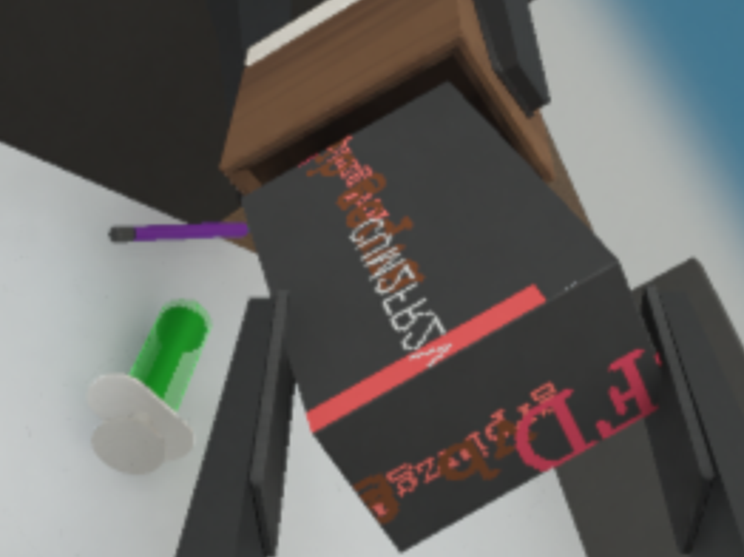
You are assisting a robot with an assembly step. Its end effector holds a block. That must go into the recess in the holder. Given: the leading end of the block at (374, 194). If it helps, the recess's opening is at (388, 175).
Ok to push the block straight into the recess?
No. Swing the block's rear end 15° left and 11° to the far side, pivoting on its tip. Turn it 8° counterclockwise, as seen from its rear end. Move the block 2 mm right. Then slide it straight in.
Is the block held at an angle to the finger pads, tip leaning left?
yes
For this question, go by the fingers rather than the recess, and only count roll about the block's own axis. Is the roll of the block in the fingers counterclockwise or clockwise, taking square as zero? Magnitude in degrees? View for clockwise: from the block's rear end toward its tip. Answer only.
counterclockwise, 24°
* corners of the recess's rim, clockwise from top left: (246, 174), (453, 59), (530, 176), (333, 273)
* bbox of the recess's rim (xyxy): [246, 59, 530, 273]
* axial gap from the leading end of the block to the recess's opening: 7 mm
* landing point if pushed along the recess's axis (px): (375, 172)
